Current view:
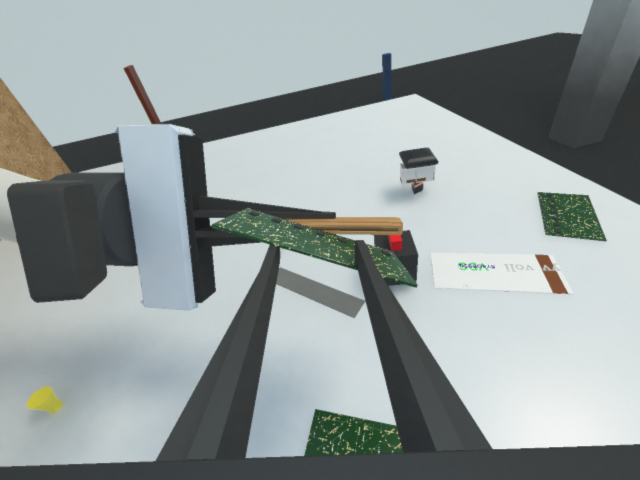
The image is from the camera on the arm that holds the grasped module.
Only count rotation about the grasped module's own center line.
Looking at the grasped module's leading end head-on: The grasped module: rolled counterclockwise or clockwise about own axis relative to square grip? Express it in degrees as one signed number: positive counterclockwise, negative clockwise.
18
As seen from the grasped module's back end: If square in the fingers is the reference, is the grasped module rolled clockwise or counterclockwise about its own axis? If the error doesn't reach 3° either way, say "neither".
Clockwise
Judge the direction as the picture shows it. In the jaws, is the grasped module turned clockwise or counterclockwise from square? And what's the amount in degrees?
Clockwise, 18°
